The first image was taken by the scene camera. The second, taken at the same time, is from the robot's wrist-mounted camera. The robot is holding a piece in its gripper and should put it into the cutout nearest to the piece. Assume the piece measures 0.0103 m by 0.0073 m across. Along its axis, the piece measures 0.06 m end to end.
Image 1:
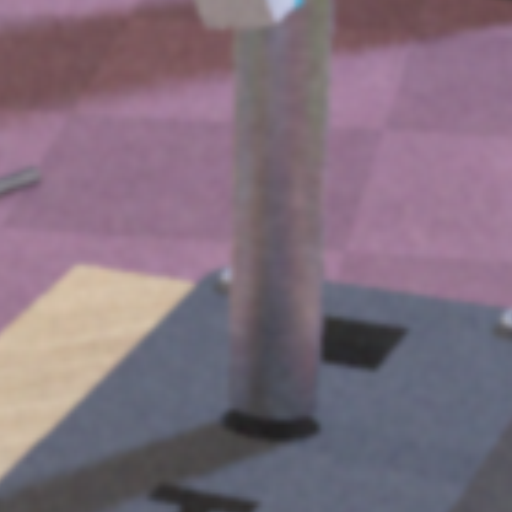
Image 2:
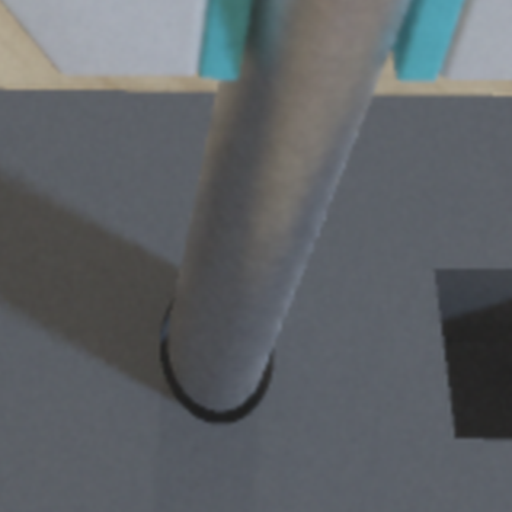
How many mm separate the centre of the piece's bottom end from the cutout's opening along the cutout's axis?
3 mm
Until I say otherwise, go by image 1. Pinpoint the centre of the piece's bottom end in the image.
x=273, y=404
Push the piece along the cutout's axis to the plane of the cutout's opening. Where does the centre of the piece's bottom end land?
x=272, y=425
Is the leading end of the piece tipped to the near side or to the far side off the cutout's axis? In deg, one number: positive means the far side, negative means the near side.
0
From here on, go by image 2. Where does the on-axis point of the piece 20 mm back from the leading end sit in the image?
x=247, y=236
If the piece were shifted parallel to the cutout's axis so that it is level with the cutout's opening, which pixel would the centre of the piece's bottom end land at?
x=213, y=353
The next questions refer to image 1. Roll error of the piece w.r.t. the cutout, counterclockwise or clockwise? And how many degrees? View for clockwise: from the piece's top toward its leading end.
0 degrees
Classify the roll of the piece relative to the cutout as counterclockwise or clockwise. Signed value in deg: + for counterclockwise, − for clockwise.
0
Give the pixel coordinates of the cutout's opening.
x=269, y=423
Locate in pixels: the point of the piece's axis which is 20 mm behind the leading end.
x=277, y=233
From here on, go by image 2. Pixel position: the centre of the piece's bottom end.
x=216, y=342
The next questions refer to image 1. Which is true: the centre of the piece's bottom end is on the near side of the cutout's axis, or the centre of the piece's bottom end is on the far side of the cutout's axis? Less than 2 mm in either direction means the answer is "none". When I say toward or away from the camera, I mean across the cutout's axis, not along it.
none
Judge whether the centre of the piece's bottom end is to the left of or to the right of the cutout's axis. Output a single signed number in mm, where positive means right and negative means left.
0
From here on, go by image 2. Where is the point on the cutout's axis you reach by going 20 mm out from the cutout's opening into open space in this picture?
x=247, y=248
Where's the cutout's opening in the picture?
x=216, y=348
